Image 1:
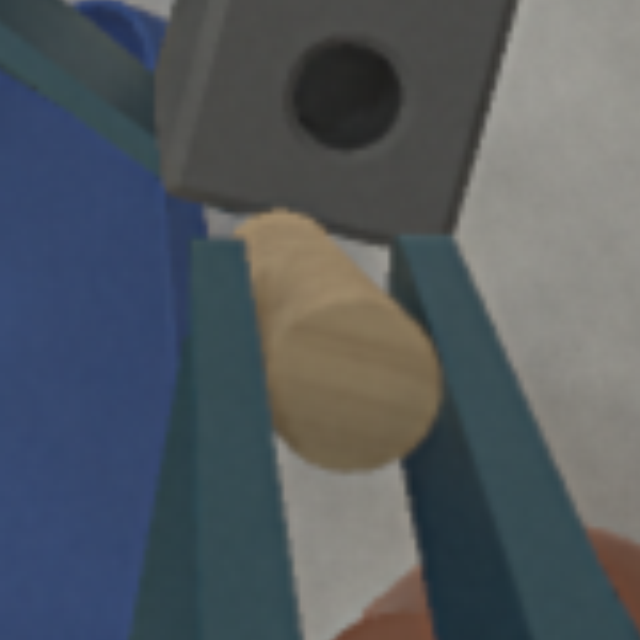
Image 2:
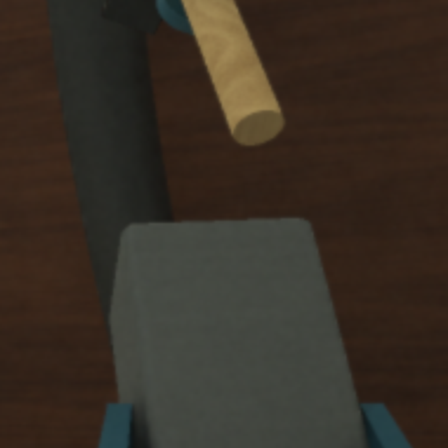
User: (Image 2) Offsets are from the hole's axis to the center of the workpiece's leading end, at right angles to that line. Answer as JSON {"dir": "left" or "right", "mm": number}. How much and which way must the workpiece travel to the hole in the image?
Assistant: {"dir": "left", "mm": 13}
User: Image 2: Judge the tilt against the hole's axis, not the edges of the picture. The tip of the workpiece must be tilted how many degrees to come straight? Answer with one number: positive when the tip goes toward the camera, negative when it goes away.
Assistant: +4°
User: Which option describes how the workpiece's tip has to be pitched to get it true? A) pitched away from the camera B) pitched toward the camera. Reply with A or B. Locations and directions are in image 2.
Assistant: B
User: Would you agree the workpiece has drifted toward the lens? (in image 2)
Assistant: Yes
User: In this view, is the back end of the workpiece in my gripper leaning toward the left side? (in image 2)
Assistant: Yes
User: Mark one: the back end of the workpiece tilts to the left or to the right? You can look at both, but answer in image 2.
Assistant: left
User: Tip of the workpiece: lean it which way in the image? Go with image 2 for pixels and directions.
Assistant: Left
